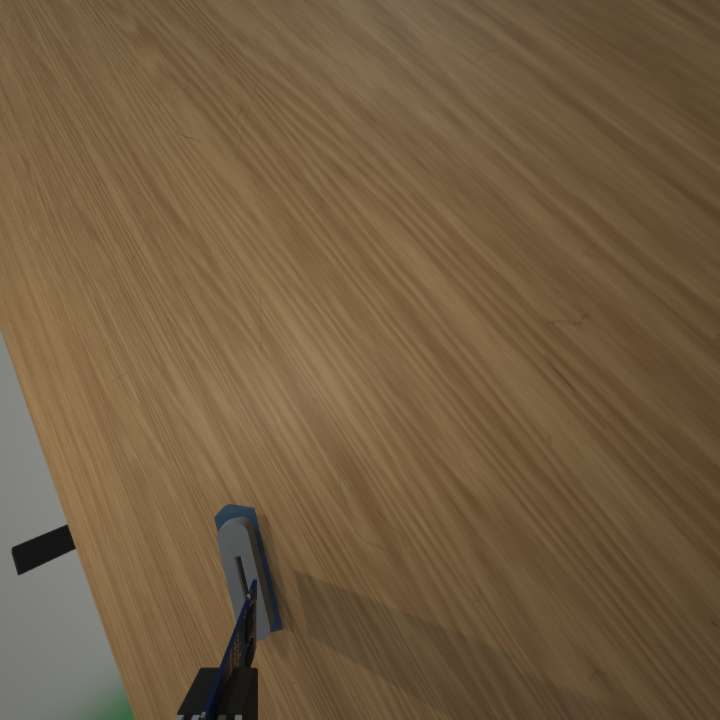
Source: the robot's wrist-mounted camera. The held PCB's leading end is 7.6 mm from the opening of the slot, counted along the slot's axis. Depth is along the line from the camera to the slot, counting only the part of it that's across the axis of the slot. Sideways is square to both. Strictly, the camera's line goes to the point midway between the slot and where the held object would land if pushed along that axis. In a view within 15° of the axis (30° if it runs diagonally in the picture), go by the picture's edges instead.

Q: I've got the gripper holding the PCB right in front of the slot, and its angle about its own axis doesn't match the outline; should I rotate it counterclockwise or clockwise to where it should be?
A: Rotate it 13° counterclockwise.
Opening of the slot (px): x=245, y=589
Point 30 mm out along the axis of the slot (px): x=217, y=644
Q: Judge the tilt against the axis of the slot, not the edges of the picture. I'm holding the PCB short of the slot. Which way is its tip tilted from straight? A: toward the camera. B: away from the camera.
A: B
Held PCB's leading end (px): x=255, y=613
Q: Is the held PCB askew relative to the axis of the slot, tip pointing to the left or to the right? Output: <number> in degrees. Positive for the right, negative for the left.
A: -4
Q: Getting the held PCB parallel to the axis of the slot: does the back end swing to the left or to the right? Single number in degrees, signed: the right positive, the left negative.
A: -4
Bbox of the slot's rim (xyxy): [236, 557, 254, 620]
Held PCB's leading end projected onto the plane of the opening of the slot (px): x=260, y=600
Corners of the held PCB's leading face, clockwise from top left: x=253, y=579, x=256, y=579, x=256, y=646, x=253, y=647
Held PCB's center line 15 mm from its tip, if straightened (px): x=243, y=641
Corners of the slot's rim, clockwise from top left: x=236, y=558, x=240, y=557, x=254, y=620, x=250, y=620
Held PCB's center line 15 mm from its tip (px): x=245, y=641
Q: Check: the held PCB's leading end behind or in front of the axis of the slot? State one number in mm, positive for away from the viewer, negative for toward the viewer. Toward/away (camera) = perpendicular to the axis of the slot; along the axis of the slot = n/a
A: +2.1
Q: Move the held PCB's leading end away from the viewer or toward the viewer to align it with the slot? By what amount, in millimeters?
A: 2.1 mm toward
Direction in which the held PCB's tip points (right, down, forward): [-0.07, 0.01, 1.00]
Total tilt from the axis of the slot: 4 degrees
